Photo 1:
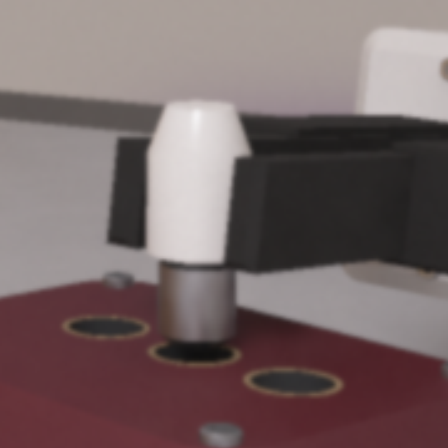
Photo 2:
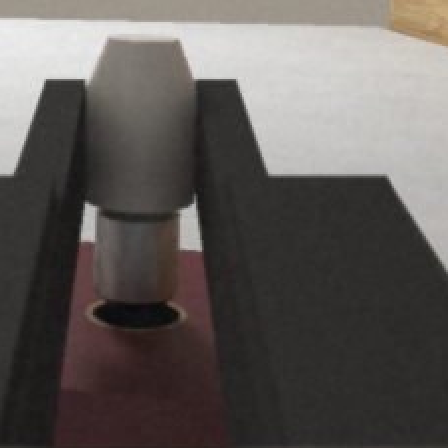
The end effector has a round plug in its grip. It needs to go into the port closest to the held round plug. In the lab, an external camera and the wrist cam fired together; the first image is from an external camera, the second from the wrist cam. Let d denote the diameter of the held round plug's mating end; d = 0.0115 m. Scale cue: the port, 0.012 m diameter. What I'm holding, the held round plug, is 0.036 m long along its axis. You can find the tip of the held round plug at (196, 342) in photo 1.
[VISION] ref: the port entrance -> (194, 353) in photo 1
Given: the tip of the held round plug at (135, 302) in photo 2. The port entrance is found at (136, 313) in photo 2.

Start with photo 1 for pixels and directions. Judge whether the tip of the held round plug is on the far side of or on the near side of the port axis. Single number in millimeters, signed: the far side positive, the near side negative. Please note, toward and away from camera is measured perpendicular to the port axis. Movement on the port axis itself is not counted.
0.0

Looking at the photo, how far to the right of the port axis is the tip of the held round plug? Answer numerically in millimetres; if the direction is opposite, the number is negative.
0.2
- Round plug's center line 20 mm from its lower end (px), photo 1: (198, 212)
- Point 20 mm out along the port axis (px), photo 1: (196, 223)
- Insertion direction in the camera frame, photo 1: [0.01, 0.99, 0.14]
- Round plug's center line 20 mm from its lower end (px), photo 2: (140, 155)
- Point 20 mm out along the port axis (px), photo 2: (141, 167)
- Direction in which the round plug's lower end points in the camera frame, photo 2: [-0.03, 1.00, 0.02]
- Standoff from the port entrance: 1.6 mm
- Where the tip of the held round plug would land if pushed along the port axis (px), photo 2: (135, 314)
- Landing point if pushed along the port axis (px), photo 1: (195, 353)
